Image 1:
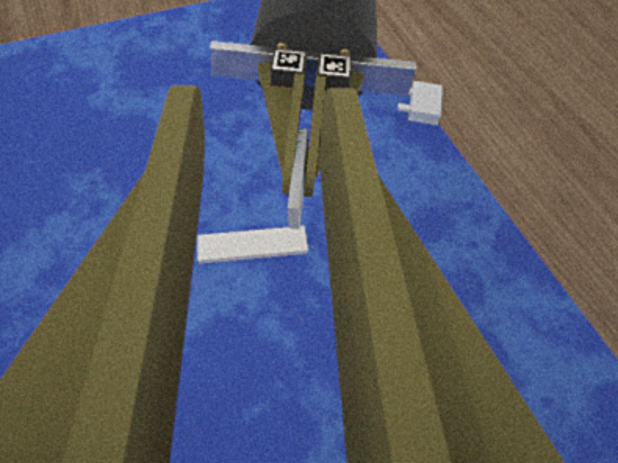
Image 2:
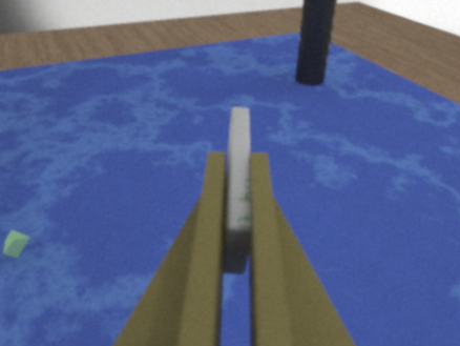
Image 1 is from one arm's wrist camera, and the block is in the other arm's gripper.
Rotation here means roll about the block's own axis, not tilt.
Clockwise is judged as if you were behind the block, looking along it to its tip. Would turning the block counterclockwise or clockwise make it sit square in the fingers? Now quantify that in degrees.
4.5° counterclockwise
